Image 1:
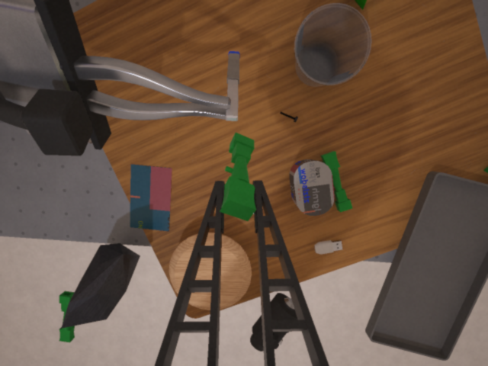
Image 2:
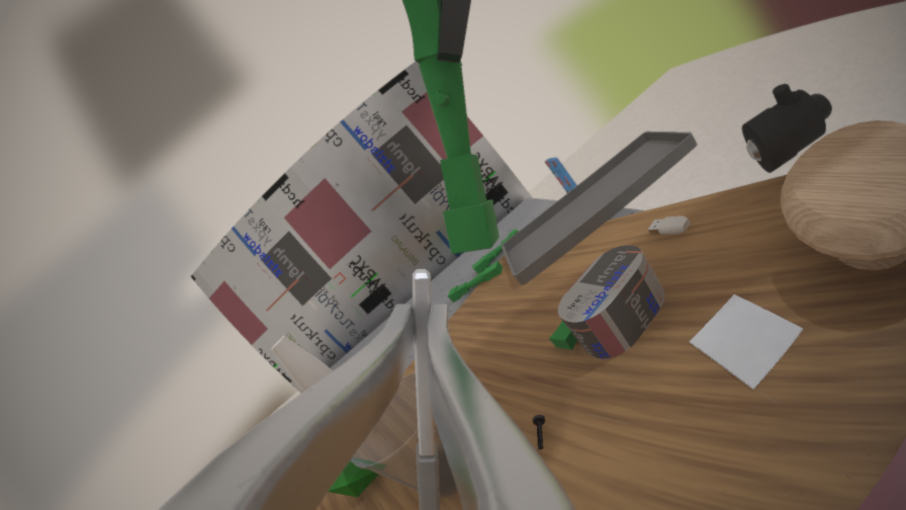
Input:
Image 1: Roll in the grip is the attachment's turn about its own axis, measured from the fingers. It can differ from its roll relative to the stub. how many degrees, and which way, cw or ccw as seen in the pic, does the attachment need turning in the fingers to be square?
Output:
24.7° ccw
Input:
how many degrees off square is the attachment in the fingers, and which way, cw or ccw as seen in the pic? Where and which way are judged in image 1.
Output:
24.7° cw
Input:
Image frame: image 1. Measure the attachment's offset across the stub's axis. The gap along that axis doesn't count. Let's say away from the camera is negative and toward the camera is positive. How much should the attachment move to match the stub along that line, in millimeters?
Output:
+16.3 mm
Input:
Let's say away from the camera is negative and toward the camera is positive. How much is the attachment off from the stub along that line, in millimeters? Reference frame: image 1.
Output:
-16.3 mm
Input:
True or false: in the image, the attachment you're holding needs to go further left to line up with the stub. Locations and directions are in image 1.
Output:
True
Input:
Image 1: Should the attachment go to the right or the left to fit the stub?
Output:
It should go to the left.
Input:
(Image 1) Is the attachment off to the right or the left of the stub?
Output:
It's off to the right.
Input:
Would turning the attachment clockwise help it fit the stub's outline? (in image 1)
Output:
No.
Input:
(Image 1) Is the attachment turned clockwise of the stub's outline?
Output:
Yes.
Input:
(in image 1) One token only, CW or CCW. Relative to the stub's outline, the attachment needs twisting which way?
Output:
CCW
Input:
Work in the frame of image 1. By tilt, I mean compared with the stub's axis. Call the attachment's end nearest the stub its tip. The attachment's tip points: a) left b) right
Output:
b
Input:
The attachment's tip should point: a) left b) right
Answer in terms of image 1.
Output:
a
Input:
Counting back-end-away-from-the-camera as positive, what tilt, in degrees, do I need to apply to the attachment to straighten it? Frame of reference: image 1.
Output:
11.4 degrees
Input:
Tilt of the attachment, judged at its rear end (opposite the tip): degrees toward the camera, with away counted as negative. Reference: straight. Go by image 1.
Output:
11.4°
